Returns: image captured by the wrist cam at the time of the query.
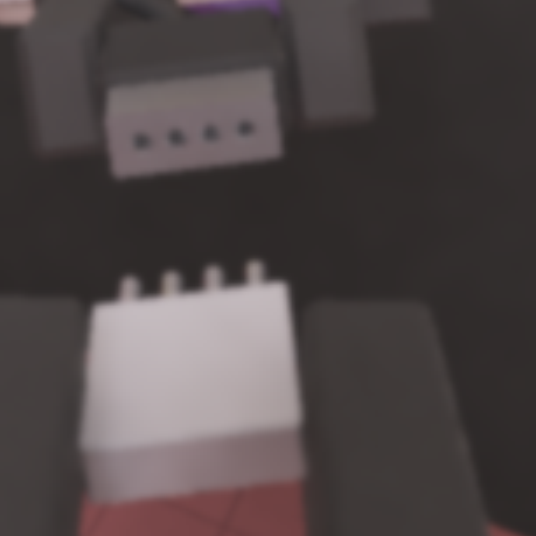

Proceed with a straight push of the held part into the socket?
Yes. It's lined up and straight, so guide it straight in.

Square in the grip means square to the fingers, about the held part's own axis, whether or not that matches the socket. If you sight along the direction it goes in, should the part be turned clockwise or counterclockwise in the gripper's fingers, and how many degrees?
Clockwise, 8 degrees

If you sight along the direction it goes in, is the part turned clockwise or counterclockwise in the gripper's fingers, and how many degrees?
Counterclockwise, 8 degrees

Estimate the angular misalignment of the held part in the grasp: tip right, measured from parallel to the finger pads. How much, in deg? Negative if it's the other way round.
0

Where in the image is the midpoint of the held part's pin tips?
(193, 277)

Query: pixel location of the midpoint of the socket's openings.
(193, 136)

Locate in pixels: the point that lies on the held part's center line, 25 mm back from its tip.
(194, 458)

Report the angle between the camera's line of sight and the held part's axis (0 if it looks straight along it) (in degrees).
28°

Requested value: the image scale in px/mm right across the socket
10.0

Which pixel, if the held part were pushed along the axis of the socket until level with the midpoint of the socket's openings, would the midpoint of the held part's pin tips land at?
(194, 136)
